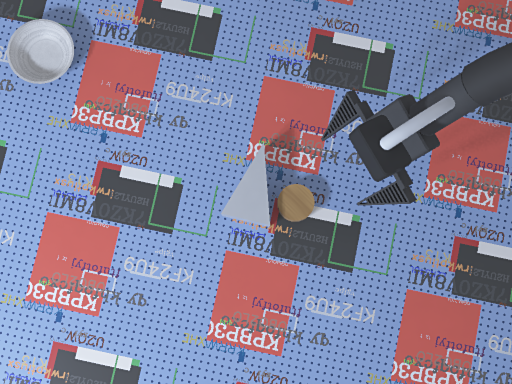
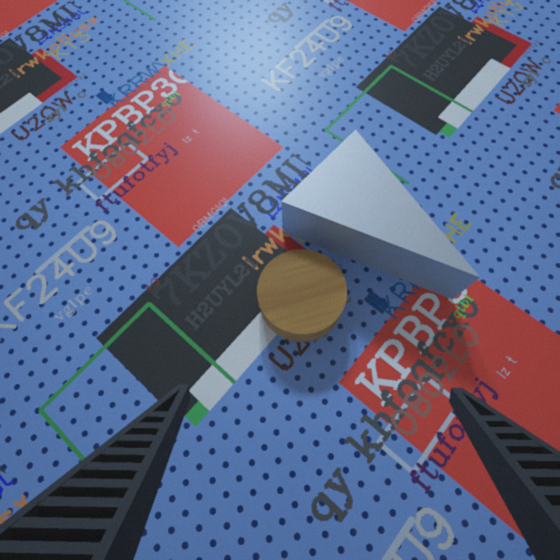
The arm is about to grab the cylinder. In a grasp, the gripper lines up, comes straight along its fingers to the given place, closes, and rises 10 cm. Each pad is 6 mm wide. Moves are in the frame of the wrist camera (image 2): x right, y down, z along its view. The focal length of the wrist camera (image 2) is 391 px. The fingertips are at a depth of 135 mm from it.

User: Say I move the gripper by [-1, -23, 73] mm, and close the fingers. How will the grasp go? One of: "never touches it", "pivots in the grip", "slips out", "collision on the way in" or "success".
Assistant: never touches it
